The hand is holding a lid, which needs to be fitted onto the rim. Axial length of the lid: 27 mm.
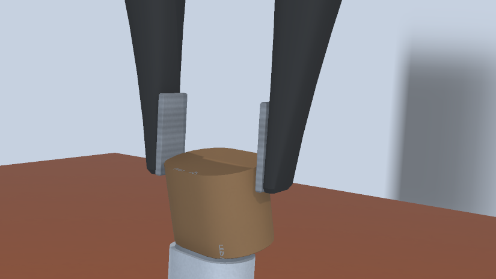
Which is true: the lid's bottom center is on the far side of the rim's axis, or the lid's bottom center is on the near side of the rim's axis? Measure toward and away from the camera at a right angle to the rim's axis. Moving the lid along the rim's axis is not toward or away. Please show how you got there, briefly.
Bottom at (223, 238), rim at (211, 250)
Gap along the axis ≈ 2.8 mm
Pushed straight on, it lands at (223, 246)
Its miss has a component of 4.1 px to the far side
Scale that way ≈ 0.87 px/mm
Offset = 4.1 / 0.87 = 4.7 mm
So: far side
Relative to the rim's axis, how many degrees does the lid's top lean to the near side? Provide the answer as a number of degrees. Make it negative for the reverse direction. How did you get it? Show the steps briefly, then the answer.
If it were straight, the lid would be seen about 75° from end-on
It's seen about 68° from end-on
Its top leans 75 - 68 = 7° to the near side, so its bottom points to the far side
So: 7
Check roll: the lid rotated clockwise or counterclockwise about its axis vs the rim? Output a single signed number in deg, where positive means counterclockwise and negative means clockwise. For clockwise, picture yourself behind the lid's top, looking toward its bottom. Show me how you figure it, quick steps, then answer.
Across its bottom, its midline runs from (192, 251) to (252, 225)
Matched to the rim, that would run from (194, 252) to (250, 225)
So it's rolled about 4° clockwise
So: -4
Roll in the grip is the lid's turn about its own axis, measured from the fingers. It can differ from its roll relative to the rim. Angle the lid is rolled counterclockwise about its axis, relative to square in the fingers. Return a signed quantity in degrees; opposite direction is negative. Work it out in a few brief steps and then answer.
Across its bottom, its midline runs from (192, 251) to (252, 225)
Square in the fingers, that would run from (201, 254) to (243, 224)
So it's rolled about 17° clockwise
So: -17
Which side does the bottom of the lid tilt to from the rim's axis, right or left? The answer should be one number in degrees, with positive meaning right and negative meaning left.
9
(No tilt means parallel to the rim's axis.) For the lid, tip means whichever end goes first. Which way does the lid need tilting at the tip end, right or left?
Left
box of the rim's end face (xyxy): [169, 238, 254, 263]
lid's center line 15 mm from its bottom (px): (218, 195)
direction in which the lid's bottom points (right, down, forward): [0.11, 0.97, 0.22]
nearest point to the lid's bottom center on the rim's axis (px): (212, 241)
